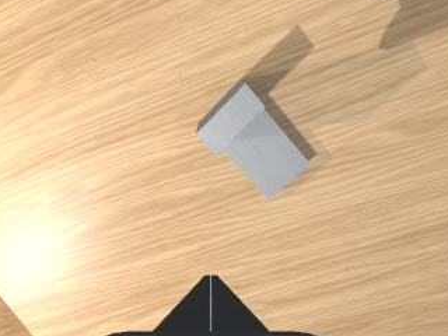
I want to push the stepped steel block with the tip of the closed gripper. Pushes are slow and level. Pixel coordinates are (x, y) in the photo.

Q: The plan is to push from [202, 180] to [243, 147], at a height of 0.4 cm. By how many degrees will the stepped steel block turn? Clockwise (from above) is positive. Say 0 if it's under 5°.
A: -21

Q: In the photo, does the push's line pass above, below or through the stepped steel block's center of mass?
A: Below it

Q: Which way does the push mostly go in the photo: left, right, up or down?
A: right
